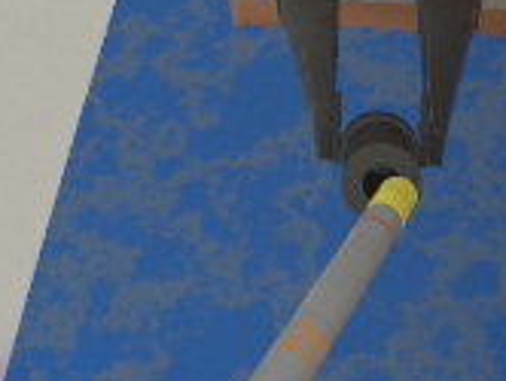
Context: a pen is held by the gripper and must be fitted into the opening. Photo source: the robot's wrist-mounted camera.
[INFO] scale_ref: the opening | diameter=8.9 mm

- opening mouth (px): (381, 184)
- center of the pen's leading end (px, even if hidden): (400, 192)
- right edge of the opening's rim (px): (401, 185)
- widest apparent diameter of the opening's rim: 39 px
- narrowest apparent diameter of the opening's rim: 38 px
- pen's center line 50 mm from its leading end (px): (323, 313)
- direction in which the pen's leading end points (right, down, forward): [0.50, -0.53, 0.69]
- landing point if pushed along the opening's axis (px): (398, 181)
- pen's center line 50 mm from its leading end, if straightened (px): (410, 259)
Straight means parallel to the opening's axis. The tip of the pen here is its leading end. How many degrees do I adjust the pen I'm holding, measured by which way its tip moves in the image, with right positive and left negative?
-15.9°
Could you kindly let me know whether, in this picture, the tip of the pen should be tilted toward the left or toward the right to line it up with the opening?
The tip should be tilted toward the left.
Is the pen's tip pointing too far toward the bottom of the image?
No
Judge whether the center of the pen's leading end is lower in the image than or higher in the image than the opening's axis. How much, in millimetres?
higher, 1 mm
